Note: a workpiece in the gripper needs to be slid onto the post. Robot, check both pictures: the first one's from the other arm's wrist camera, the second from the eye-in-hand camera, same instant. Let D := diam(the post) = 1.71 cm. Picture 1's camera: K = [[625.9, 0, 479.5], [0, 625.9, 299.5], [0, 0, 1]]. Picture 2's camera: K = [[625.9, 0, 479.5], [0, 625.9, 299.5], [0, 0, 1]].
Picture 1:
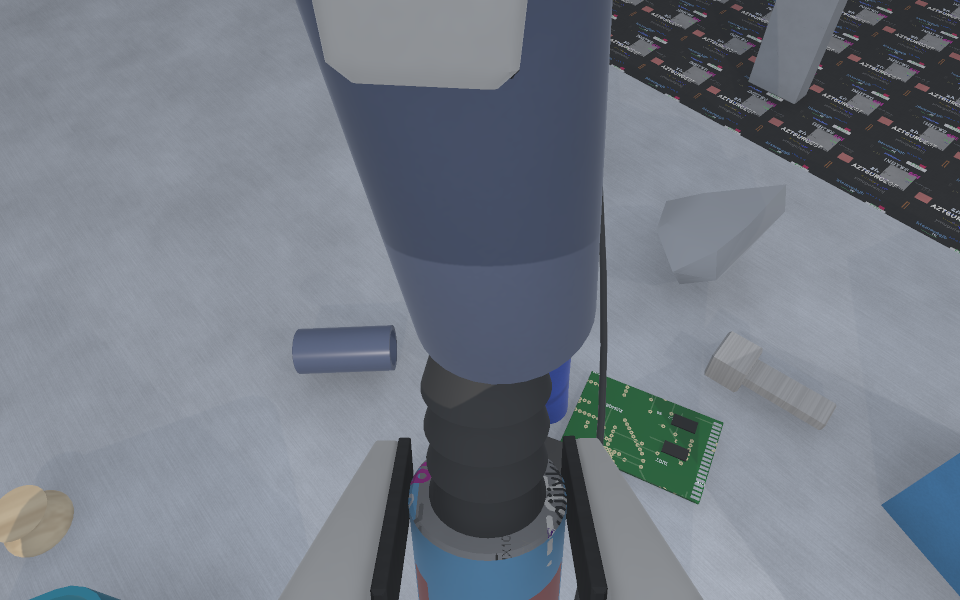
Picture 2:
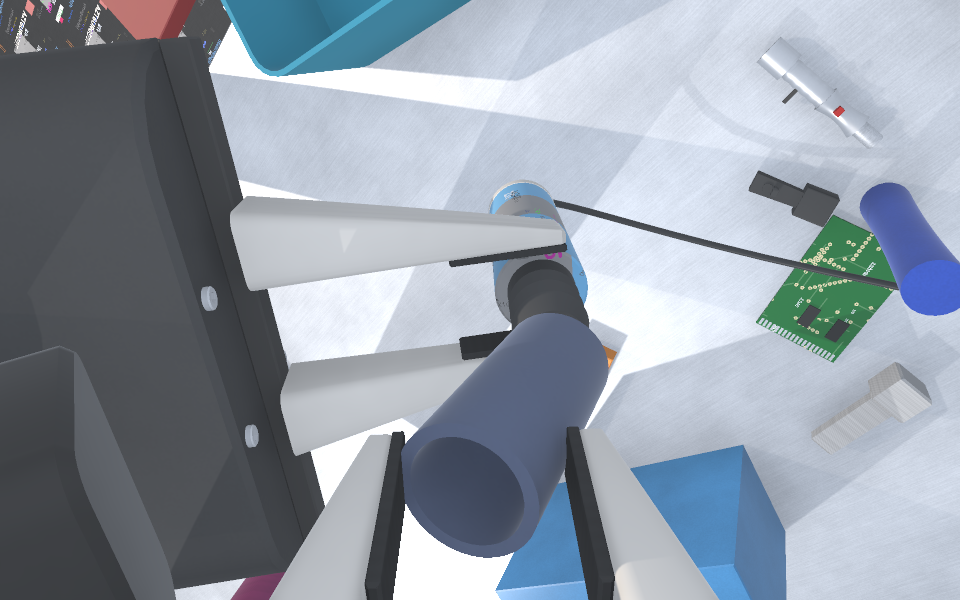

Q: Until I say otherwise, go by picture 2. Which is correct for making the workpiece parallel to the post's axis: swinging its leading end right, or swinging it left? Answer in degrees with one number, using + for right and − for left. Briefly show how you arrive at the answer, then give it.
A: Leading end at (555, 362)
30 mm back along its center line: (503, 437)
If it were straight, that would be at (578, 456)
The difference has a component of 67.9 px left
At about 6.24 px/mm, that's 67.9 / 6.24 = 10.9 mm
Its rear end leans asin(10.9 / 30) = 21° that way, so its leading end points right
Answer: -21

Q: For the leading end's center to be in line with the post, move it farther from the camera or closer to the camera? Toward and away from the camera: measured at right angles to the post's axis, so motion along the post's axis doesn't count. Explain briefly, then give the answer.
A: Picture 2: leading end at (555, 362), post at (553, 339)
Picture 1: leading end at (503, 305), post at (485, 344)
Let g be the gap along the axis, d the offset away from picture 2's camera, and s the offset to the right in picture 2
s ≈ -0.7 mm
In picture 2 it looks 4.7 mm out along the axis: 0.47 g + 0.88 d + 0.01 s = 4.7
In picture 1 it looks 4.7 mm out along the axis: 0.82 g + 0.09 d + 0.57 s = 4.7
Solving: g = 6.0 mm, d = 2.2 mm
Answer: closer

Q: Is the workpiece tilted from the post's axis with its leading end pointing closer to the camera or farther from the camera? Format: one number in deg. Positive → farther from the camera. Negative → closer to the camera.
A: 10

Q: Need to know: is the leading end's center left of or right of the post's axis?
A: left
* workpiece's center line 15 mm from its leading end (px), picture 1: (490, 217)
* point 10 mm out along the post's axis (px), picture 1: (484, 274)
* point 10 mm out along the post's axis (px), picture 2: (559, 362)
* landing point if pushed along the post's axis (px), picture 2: (552, 348)
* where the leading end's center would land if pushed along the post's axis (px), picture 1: (503, 346)
